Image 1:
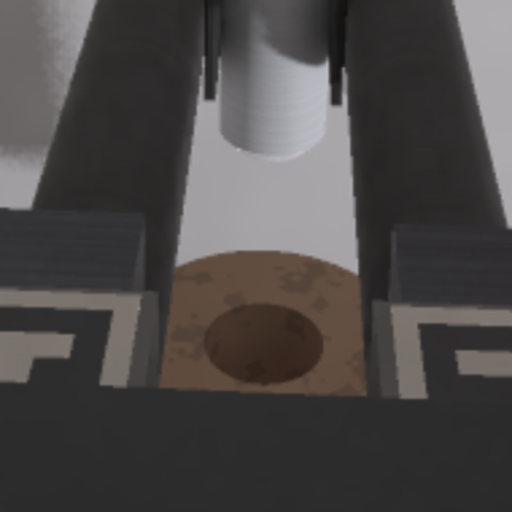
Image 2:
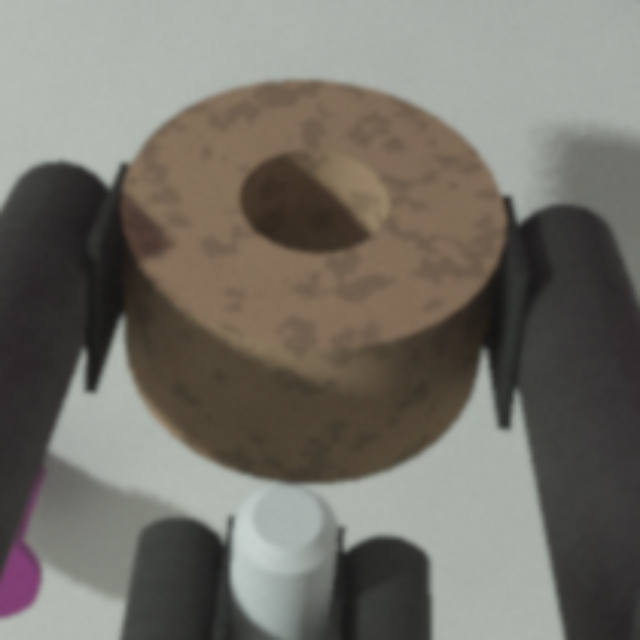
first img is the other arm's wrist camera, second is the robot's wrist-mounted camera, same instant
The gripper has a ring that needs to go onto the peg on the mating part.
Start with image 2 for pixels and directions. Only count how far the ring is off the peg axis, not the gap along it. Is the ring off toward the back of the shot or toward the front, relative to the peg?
Toward the back
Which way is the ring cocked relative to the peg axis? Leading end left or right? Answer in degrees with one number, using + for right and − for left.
0.0
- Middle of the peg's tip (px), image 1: (271, 142)
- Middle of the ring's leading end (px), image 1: (263, 342)
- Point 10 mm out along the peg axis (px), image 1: (268, 218)
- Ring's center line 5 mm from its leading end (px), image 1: (262, 376)
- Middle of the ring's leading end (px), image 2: (302, 336)
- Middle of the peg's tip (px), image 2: (287, 517)
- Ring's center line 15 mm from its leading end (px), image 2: (311, 234)
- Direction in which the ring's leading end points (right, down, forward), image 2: [-0.05, 0.81, 0.58]
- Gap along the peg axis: 28.7 mm
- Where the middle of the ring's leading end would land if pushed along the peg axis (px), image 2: (289, 502)
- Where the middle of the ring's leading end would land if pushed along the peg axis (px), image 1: (270, 132)
